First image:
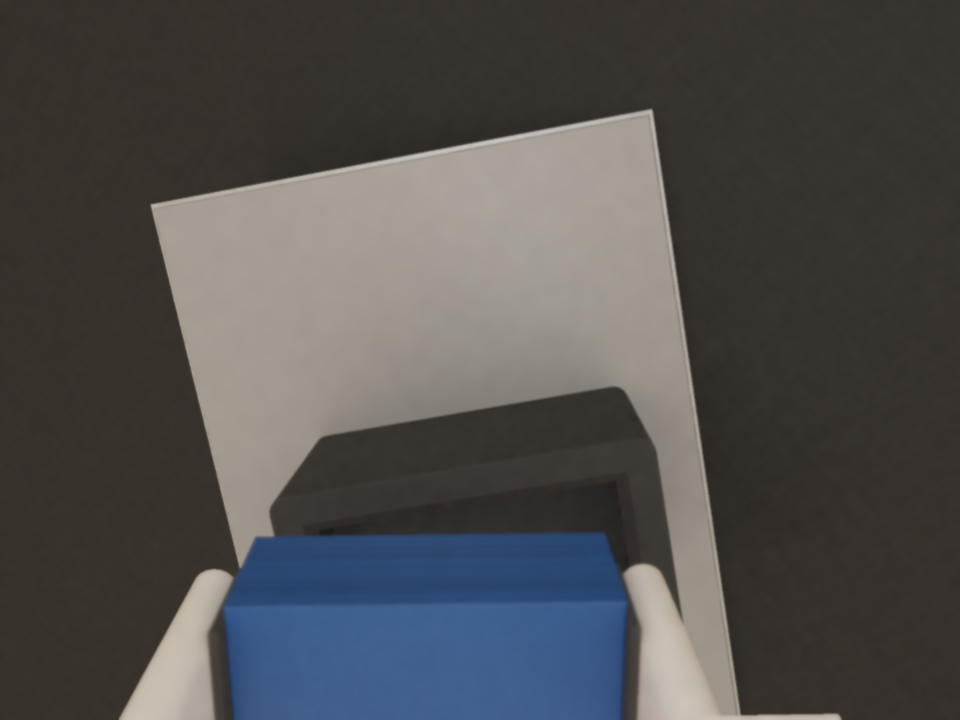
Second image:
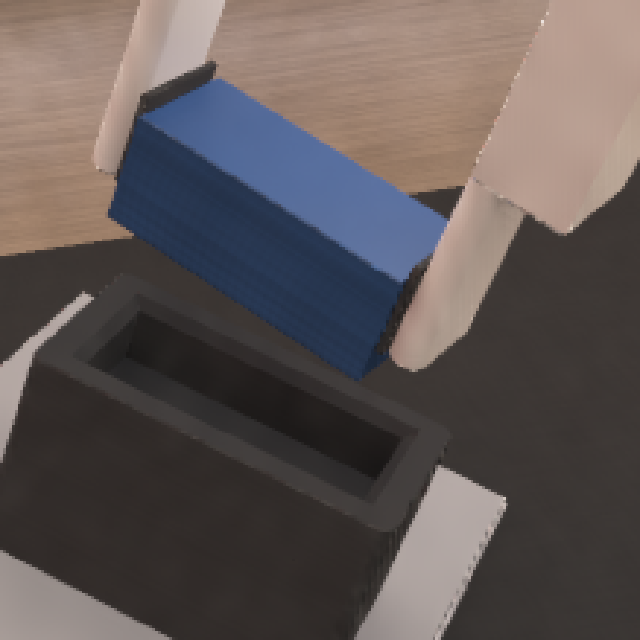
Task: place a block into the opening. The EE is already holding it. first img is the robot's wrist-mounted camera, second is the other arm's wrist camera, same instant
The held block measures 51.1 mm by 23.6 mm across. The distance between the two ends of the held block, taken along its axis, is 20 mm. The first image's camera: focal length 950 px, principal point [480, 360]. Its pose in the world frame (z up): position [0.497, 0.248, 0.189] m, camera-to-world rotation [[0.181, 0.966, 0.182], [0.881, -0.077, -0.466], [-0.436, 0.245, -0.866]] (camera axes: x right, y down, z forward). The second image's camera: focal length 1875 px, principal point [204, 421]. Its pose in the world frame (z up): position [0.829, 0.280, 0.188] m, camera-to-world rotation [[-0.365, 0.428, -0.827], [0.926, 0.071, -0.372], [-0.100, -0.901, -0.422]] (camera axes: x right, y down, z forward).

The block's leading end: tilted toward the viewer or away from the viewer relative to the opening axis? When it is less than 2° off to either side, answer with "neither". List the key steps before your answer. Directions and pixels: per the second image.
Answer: Leading end at [266, 273]
20 mm back along its center line: [305, 176]
If it were straight, that would be at [305, 170]
The difference has a component of 4.8 px toward the viewer
At about 2.6 px/mm, that's 4.8 / 2.6 = 1.8 mm
Its tail end leans asin(1.8 / 20) = 5° that way, so its leading end points away from the viewer
So: away
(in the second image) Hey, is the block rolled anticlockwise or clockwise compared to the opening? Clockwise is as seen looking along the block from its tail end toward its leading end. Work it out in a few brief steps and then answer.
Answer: Across its leading end, its midline runs from [146, 195] to [391, 355]
Matched to the opening, that would run from [133, 204] to [402, 343]
So it's rolled about 10° clockwise
So: clockwise
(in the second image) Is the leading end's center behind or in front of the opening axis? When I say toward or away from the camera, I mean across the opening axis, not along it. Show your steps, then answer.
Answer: The second image: leading end at [266, 273], opening at [249, 393]
The first image: leading end at [431, 605], opening at [478, 576]
Let g be the gap along the axis, d the offset away from the second image's camera, and s the offset to the right in the second image
s ≈ -4.5 mm
In the second image it looks 19.8 mm out along the axis: 0.85 g + 0.52 d = 19.8
In the first image it looks 4.8 mm out along the axis: 0.41 g - 0.83 d - 0.39 s = 4.8
Solving: g = 19.6 mm, d = 6.0 mm
So: behind
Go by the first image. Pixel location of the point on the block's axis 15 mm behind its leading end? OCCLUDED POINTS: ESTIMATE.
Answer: [428, 663]
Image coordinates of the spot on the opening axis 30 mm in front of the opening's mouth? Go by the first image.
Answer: [471, 665]
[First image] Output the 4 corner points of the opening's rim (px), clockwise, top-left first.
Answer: [316, 534], [617, 484], [639, 618], [345, 663]
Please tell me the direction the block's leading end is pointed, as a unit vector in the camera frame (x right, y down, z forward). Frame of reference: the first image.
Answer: [-0.02, -0.27, 0.96]
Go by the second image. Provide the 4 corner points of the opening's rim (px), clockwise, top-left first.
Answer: [86, 356], [143, 301], [406, 429], [365, 494]
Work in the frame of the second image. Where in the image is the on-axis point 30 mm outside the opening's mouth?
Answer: [306, 245]
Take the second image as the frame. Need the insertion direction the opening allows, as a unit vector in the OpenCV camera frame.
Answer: [-0.29, 0.79, 0.54]
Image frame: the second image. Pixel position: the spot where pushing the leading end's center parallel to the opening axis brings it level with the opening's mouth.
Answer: [230, 367]
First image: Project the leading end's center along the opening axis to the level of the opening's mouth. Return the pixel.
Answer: [441, 554]
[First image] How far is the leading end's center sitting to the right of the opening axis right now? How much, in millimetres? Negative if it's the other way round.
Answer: -6.8
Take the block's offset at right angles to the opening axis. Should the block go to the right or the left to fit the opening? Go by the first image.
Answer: It should go to the right.
